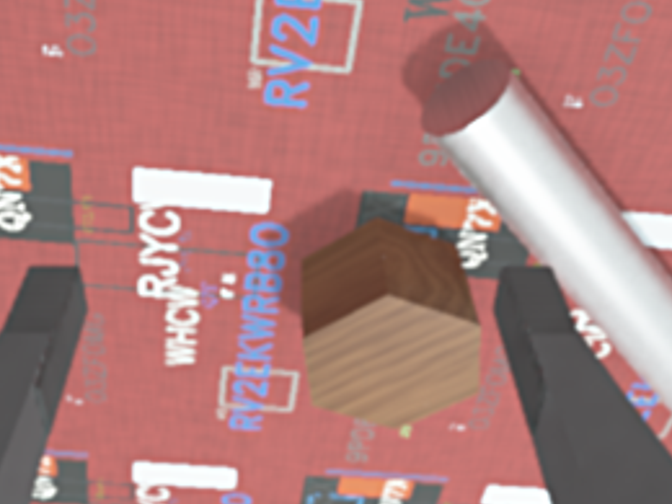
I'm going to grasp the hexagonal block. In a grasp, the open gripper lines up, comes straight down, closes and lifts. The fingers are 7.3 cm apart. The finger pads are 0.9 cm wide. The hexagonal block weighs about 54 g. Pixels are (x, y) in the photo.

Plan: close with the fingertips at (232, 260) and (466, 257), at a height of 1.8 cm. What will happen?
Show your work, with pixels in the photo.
Way in: clear.
The fingers overlap it by 1.8 cm from their tips.
They only catch its edge, so the first finger pushes it aside.
Answer: A finger catches its edge, and pushes it aside.
